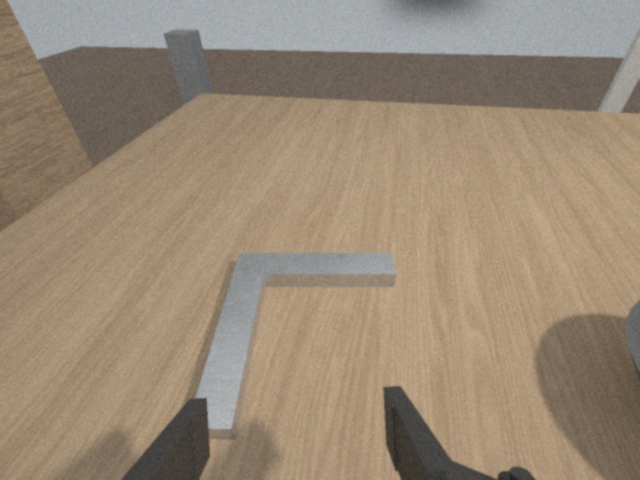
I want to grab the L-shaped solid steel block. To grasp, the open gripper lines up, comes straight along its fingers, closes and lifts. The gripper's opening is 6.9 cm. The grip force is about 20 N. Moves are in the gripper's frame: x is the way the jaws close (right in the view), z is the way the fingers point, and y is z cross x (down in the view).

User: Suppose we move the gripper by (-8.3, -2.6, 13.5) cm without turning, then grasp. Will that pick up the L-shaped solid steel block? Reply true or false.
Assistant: false
